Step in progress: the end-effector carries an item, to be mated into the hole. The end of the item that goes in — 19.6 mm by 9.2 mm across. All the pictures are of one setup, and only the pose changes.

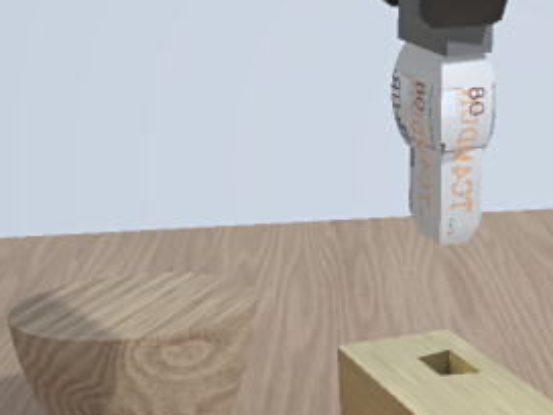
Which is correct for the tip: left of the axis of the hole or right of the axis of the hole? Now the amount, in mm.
Left, 0.3 mm

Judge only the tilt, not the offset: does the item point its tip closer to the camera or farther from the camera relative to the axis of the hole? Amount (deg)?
Farther, 6.0 degrees

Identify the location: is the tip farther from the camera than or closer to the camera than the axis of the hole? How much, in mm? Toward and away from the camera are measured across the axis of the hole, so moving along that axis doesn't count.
Farther, 1.9 mm
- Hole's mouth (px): (446, 363)

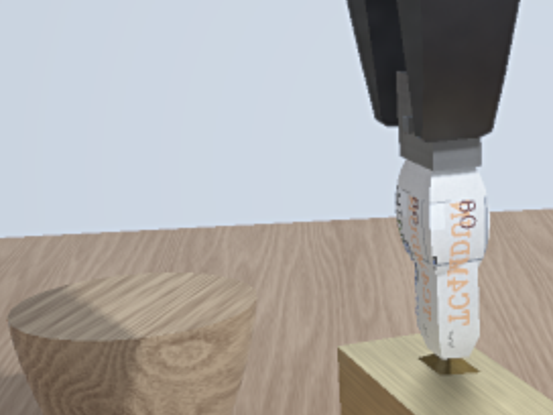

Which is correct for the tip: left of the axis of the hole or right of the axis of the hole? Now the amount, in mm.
0.0 mm

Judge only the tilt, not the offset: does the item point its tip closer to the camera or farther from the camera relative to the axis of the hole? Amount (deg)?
0.0 degrees

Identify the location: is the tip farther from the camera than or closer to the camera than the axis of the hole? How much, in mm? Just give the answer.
0.0 mm
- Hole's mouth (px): (446, 363)

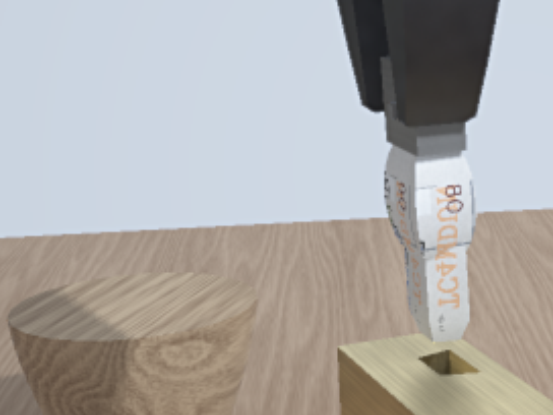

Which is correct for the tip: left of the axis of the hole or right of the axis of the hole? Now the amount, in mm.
Left, 1.8 mm

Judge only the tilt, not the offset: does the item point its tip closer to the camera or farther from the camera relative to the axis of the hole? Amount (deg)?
Farther, 1.3 degrees

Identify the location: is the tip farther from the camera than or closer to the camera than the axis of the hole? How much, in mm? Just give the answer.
Farther, 2.3 mm
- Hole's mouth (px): (446, 363)

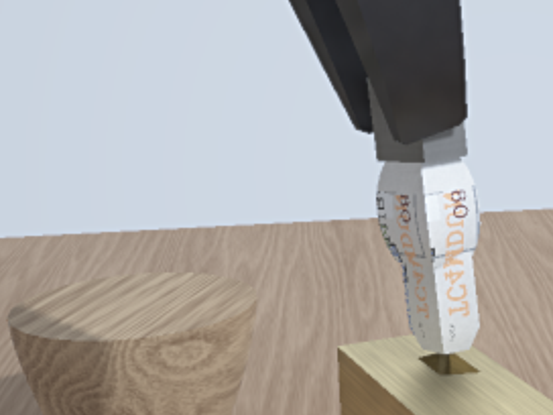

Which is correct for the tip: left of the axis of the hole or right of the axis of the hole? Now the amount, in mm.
Left, 0.6 mm

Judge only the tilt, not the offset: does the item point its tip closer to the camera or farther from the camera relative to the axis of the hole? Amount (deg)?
Closer, 5.1 degrees

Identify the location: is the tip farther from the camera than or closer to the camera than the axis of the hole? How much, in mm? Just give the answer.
Farther, 2.0 mm
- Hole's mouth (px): (446, 363)

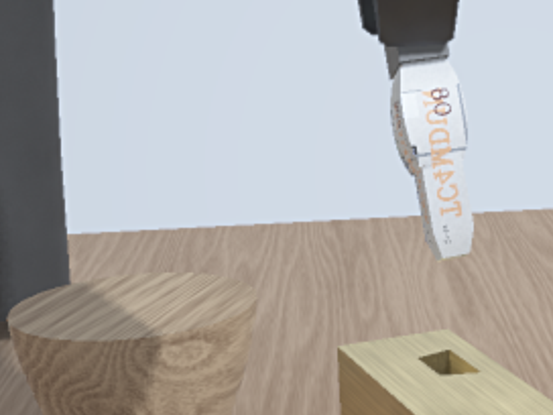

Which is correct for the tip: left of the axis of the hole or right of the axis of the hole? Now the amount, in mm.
Right, 2.2 mm

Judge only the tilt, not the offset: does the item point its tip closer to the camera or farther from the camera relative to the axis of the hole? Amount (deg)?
Closer, 17.2 degrees

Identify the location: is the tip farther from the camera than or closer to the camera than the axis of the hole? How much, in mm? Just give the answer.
Farther, 0.7 mm
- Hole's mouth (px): (446, 363)

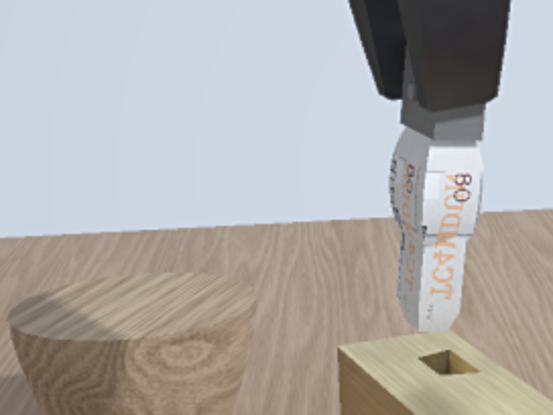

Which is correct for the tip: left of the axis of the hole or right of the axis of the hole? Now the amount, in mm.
Left, 5.1 mm

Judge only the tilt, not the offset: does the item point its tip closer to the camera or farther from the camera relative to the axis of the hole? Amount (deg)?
Closer, 0.4 degrees

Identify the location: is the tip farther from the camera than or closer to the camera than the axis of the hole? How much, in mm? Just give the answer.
Closer, 2.3 mm
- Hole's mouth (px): (446, 363)

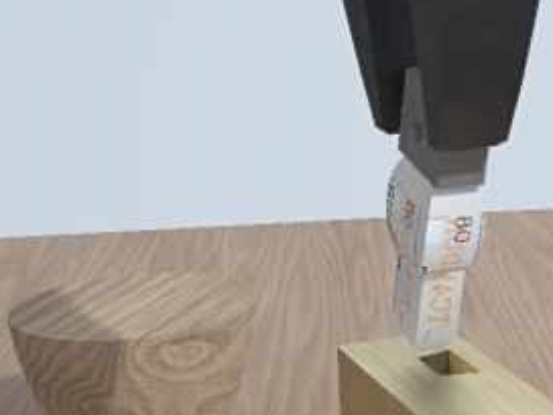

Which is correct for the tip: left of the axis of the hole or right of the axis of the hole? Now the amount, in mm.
Left, 6.5 mm

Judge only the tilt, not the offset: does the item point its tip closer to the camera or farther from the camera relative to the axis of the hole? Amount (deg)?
Farther, 14.1 degrees

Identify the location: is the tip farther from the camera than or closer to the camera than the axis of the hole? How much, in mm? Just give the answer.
Farther, 5.7 mm
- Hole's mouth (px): (446, 363)

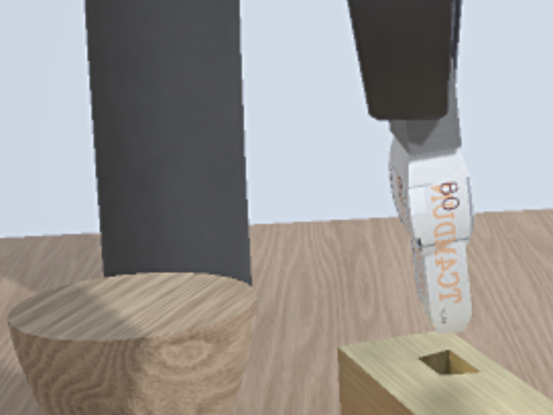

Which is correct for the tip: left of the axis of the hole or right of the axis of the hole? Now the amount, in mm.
0.0 mm

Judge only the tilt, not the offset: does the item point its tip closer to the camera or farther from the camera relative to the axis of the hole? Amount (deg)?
Farther, 7.1 degrees

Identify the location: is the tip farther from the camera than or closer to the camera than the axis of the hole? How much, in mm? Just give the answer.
0.0 mm
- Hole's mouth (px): (446, 363)
